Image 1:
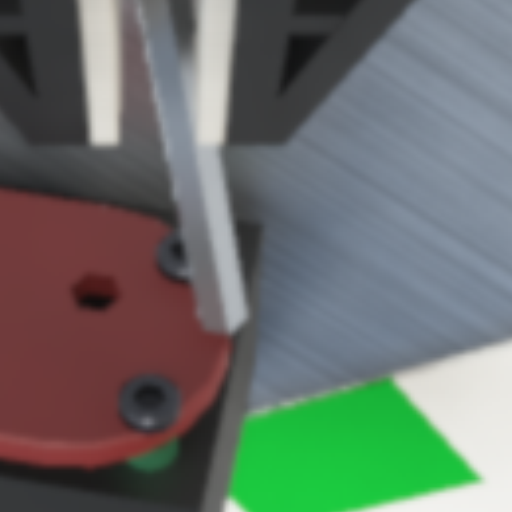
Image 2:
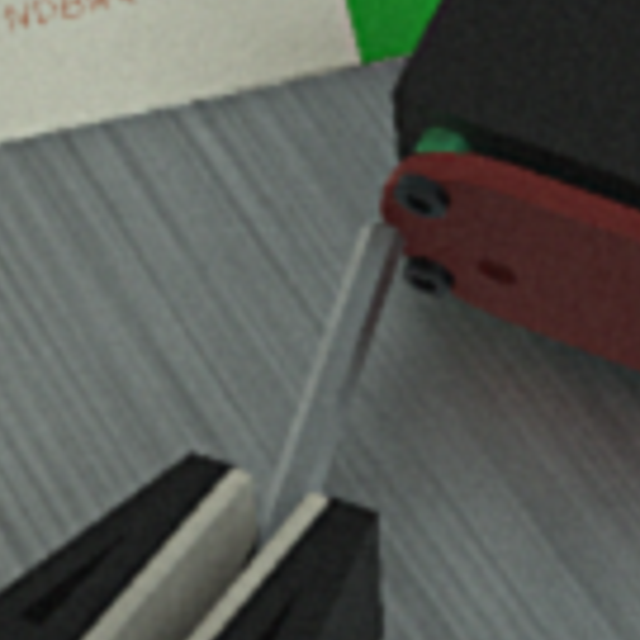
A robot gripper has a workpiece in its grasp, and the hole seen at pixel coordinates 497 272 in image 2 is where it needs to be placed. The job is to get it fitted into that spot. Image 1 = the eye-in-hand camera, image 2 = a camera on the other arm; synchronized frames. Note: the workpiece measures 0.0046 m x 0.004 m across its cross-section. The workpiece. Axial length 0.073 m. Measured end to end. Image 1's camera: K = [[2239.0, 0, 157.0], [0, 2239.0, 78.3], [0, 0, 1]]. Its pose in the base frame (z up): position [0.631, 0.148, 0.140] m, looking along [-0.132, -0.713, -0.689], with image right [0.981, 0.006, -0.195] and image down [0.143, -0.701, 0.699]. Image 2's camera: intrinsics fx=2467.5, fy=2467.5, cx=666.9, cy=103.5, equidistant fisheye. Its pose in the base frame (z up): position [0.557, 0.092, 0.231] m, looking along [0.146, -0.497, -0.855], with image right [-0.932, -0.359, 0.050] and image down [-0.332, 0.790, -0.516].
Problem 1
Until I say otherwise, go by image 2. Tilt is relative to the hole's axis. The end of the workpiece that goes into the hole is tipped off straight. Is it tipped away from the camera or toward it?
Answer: away
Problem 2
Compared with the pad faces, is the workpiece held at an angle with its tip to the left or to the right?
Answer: left
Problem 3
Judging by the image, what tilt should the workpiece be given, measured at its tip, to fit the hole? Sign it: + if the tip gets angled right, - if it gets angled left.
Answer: 7°
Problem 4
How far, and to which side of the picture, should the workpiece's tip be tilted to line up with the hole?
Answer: 7° to the right
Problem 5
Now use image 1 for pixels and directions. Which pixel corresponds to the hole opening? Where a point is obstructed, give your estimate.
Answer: x=95, y=292
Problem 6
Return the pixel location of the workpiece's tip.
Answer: x=222, y=316
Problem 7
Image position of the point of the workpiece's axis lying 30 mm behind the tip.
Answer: x=180, y=87
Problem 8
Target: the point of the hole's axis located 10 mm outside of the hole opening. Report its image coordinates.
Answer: x=94, y=219
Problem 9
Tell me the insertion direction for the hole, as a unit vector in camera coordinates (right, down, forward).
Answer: [-0.01, 0.70, 0.71]
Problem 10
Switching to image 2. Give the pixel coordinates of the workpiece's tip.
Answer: x=384, y=232
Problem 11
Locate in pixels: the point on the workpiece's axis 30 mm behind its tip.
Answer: x=291, y=499
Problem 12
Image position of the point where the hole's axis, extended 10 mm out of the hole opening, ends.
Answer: x=456, y=357
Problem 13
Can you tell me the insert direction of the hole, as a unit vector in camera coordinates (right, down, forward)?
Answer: [0.36, -0.79, 0.50]
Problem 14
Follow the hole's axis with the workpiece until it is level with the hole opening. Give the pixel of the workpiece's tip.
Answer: x=387, y=226
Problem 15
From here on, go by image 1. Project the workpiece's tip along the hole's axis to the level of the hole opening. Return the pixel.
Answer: x=222, y=321
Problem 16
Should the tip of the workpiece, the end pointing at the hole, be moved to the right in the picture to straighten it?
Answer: No
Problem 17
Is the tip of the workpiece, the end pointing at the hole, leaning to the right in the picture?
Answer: Yes
